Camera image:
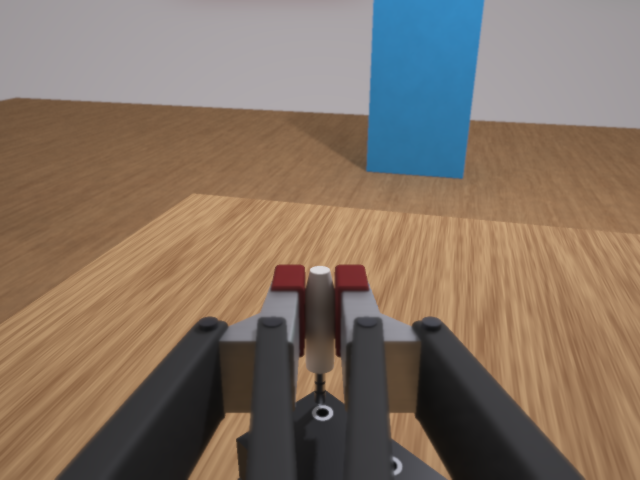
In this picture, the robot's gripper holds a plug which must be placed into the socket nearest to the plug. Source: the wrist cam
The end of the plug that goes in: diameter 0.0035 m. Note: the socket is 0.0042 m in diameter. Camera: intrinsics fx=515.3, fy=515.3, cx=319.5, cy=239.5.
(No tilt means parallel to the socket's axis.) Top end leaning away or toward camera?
away
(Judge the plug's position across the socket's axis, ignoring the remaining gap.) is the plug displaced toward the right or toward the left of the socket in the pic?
toward the left
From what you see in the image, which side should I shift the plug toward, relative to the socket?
The right
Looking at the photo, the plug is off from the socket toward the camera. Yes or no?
No
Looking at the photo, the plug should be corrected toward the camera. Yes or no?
Yes
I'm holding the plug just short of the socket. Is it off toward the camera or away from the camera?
It's off away from the camera.
